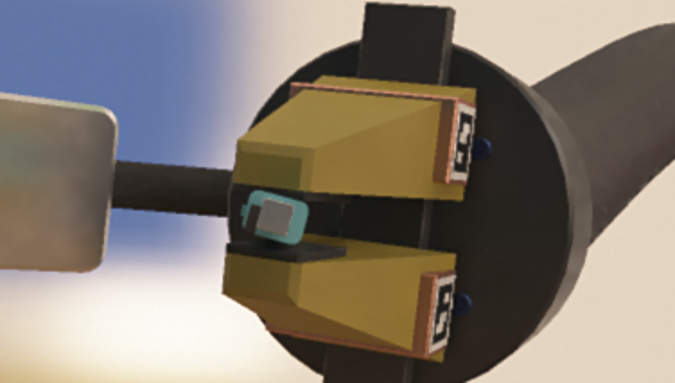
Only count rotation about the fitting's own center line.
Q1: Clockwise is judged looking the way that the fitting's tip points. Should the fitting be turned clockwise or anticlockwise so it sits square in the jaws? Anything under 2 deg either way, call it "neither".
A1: Clockwise

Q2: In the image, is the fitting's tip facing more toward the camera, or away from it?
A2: Toward

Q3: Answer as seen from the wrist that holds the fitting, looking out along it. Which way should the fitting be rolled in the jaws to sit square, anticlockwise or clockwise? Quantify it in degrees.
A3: Clockwise, 9 deg
